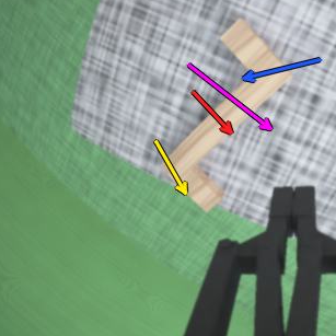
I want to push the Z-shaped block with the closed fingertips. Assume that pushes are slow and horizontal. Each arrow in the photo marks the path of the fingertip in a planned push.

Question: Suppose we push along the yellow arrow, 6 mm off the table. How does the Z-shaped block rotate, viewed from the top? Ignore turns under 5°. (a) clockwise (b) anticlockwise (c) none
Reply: b
